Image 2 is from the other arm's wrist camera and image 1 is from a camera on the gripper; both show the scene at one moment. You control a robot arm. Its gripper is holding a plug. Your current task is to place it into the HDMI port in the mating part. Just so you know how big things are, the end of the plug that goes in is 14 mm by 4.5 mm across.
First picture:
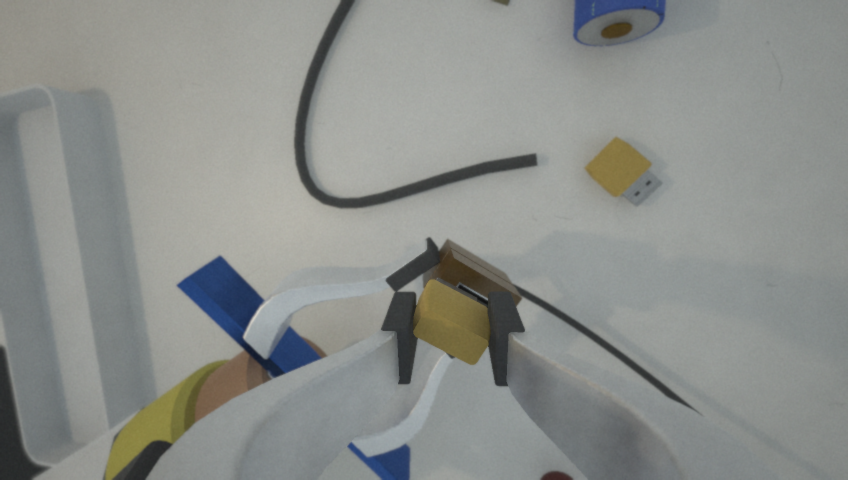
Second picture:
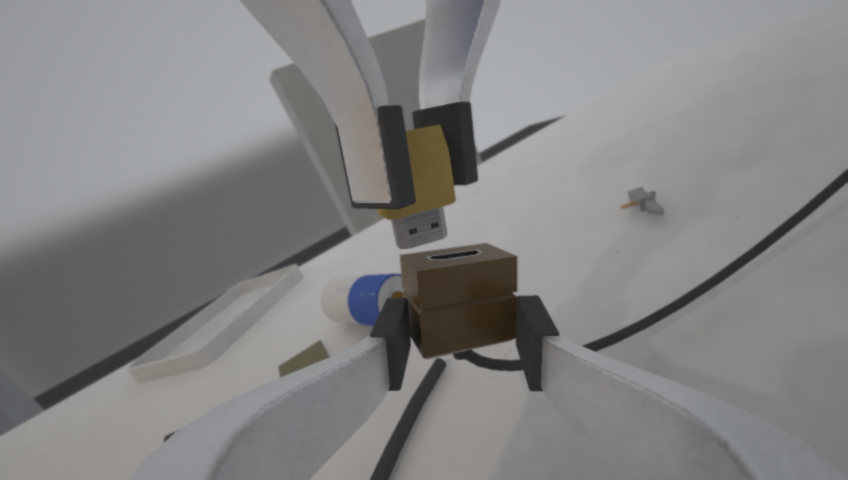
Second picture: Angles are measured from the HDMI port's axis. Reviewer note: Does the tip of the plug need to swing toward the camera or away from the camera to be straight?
The tip needs to swing 5° toward the camera.
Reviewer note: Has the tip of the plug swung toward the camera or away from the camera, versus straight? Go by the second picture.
The tip has swung 5° away from the camera.
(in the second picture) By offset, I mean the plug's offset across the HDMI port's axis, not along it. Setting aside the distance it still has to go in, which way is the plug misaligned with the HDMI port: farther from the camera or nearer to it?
Nearer
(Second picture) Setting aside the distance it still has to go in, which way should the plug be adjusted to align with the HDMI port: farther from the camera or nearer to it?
Farther
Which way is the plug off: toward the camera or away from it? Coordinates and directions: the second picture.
Toward the camera, 2.4 mm.
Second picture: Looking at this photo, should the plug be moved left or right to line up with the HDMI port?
It should be moved right.
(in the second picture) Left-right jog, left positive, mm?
-8.4 mm
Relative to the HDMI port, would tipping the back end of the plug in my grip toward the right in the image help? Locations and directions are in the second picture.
Yes
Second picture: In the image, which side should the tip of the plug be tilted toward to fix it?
Left
